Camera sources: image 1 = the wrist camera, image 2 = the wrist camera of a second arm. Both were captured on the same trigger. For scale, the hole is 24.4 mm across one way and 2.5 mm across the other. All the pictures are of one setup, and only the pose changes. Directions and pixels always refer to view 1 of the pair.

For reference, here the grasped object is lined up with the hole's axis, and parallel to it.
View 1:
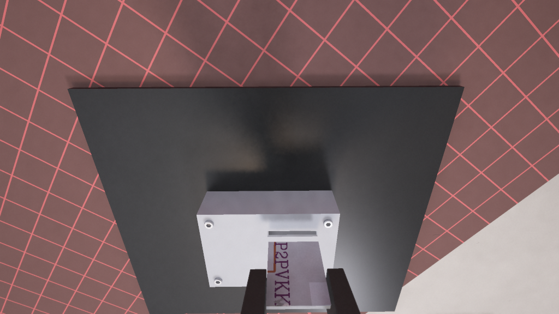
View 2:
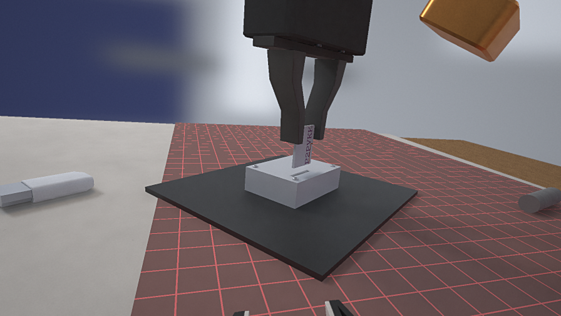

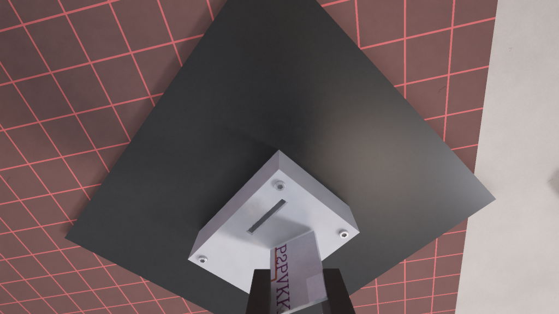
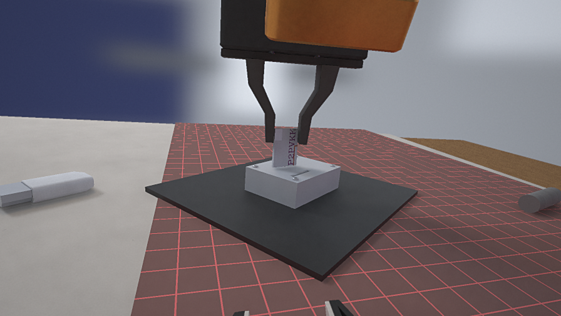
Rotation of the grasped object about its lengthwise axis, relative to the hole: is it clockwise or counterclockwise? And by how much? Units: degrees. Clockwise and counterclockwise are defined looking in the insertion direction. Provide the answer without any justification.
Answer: Clockwise, 17 degrees

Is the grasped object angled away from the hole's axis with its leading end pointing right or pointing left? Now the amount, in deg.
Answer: Left, 1 degree

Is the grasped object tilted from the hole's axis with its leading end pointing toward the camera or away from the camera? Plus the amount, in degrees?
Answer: Toward, 3 degrees
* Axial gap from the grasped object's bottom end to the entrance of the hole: 1.1 mm

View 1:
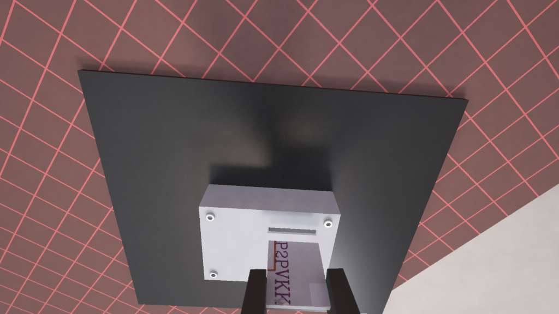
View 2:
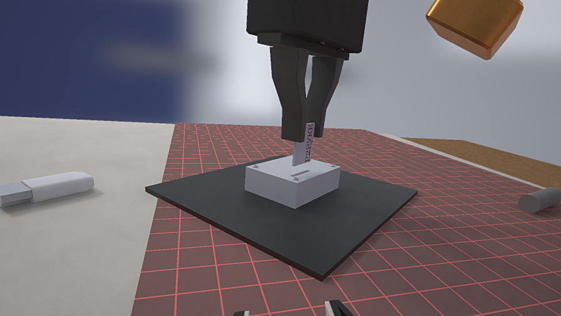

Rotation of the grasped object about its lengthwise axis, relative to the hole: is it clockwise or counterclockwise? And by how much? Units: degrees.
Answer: 0 degrees

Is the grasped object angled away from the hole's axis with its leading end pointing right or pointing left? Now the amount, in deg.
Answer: 0 degrees

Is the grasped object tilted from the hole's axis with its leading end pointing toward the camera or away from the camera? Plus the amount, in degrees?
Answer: 0 degrees
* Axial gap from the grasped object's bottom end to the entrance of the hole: 8.0 mm
